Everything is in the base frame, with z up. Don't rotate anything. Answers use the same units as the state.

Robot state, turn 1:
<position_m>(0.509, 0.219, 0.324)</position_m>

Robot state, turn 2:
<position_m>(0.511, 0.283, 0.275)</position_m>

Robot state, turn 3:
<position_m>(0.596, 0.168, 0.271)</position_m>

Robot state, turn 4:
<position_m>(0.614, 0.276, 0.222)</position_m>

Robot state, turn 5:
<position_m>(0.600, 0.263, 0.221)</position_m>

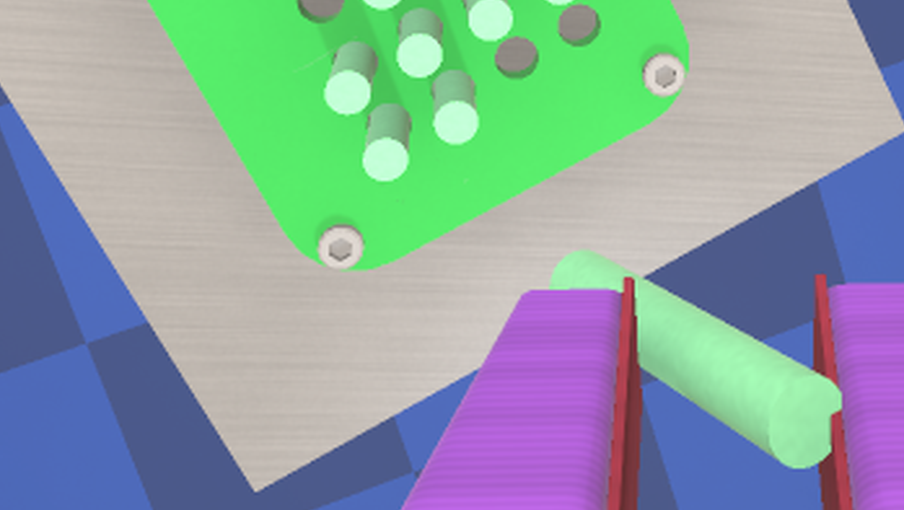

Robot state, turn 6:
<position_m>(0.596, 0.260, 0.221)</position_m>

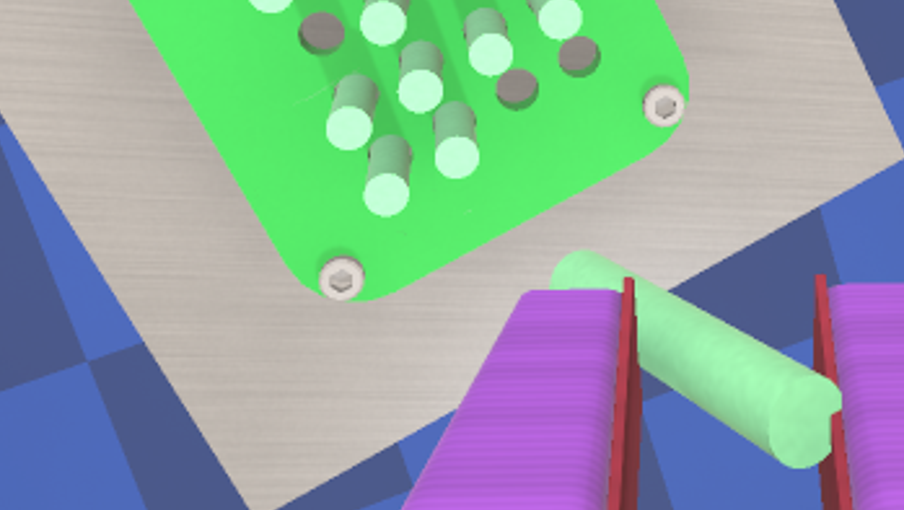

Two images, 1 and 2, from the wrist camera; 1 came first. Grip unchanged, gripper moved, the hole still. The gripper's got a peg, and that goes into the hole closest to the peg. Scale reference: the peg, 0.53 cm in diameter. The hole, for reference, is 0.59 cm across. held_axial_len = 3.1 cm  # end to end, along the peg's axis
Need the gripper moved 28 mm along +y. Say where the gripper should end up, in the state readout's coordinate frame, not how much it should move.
(0.596, 0.288, 0.221)

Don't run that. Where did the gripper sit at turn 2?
(0.511, 0.283, 0.275)
